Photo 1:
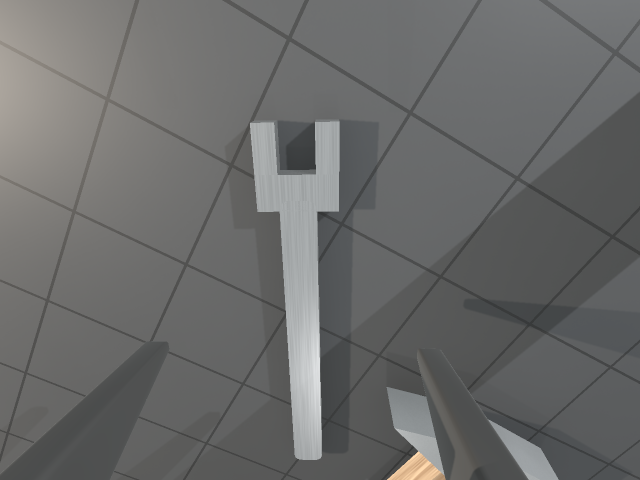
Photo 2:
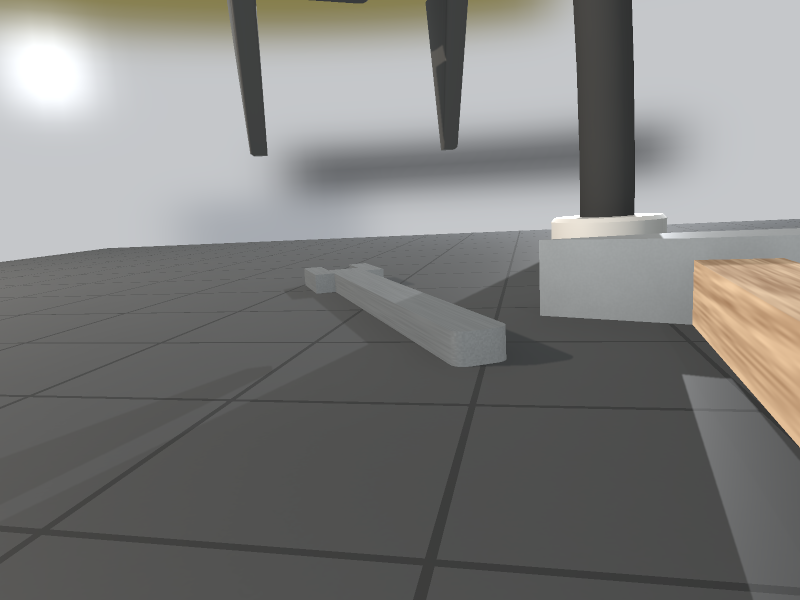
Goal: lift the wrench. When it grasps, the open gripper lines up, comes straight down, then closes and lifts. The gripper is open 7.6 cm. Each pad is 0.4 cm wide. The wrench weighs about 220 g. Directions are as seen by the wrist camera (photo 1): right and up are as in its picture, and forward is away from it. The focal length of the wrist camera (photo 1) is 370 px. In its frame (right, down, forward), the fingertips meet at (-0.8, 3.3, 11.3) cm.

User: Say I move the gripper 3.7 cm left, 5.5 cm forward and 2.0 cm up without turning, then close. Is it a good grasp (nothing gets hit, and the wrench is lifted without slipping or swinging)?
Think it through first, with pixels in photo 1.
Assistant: Open fingertips: (135, 267) and (302, 271)
Their height above the table: 0.5 cm
Way in: a finger hits the wrench at (302, 277).
Answer: No

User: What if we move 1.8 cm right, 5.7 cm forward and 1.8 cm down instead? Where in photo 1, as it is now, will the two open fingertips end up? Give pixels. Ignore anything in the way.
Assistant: (258, 350) and (424, 354)

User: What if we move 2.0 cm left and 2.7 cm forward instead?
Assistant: (146, 325) and (346, 330)

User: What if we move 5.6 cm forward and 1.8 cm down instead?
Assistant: (217, 350) and (383, 355)

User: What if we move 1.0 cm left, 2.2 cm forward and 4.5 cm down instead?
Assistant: (166, 451) and (374, 457)

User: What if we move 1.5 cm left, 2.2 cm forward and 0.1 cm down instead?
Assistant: (153, 332) and (361, 338)

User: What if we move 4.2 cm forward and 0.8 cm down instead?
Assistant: (209, 335) and (390, 340)
